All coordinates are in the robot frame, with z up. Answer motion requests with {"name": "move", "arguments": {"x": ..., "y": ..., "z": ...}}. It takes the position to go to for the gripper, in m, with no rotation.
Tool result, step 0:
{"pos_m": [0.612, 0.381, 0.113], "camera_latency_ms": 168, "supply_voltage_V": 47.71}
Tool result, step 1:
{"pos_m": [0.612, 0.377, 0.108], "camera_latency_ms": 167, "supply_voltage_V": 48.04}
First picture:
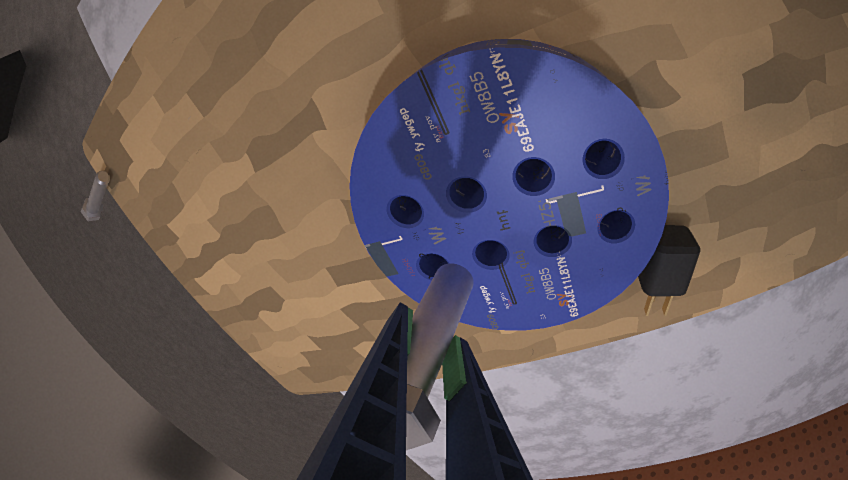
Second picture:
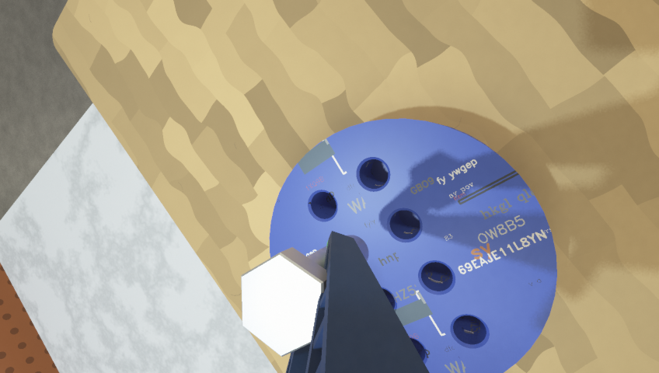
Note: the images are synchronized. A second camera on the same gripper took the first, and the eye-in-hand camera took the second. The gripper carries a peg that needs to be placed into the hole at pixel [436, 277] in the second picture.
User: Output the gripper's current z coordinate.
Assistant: 0.108

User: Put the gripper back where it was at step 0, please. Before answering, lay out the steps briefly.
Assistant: Now at [0.612, 0.377, 0.108]
Move by [0.000, 0.004, 0.005]
x: 0.612 + 0.000 = 0.612
y: 0.377 + 0.004 = 0.381
z: 0.108 + 0.005 = 0.113
=> {"name": "move", "arguments": {"x": 0.612, "y": 0.381, "z": 0.113}}
